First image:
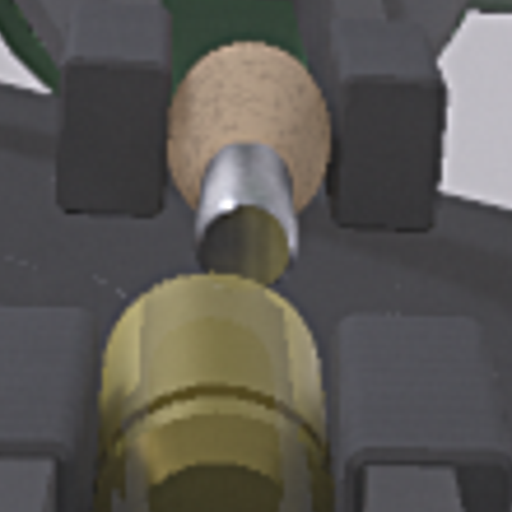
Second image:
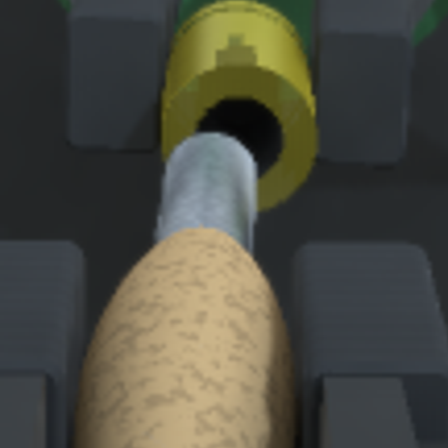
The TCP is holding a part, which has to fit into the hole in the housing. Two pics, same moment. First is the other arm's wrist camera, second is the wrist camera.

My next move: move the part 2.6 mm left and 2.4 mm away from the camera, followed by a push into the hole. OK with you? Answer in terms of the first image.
No. Tilt the part's rear end 4° towards the camera, pivoting on its tip. Then make that move, and slide it straight in.
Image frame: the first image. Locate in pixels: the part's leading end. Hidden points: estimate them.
[245, 248]
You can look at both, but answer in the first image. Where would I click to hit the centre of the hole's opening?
[211, 375]
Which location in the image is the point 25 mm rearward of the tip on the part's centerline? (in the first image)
[247, 167]
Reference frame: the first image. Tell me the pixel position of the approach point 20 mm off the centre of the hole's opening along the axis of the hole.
[207, 268]
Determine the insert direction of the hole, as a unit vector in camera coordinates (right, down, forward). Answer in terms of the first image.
[0.09, 0.36, -0.93]
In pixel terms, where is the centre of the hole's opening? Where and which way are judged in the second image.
[239, 139]
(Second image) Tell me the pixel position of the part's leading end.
[211, 170]
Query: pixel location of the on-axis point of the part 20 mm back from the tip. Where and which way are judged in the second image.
[200, 281]
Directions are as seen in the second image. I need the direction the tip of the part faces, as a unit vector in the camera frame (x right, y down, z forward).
[-0.02, -0.44, 0.90]
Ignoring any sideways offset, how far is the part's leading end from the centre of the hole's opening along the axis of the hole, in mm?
16.7 mm
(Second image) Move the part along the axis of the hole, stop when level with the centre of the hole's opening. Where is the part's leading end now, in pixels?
[212, 108]
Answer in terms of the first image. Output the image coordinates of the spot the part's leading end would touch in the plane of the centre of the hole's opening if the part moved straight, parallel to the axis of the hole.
[251, 335]
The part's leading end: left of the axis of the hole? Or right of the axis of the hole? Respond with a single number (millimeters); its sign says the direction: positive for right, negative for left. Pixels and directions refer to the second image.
-2.3
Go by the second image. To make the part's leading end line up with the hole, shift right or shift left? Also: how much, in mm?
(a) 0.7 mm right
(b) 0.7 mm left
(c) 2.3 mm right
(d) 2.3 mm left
c
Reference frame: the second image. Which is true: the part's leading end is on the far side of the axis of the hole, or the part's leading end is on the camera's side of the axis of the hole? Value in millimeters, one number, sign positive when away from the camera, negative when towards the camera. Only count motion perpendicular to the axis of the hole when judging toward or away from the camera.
-2.7
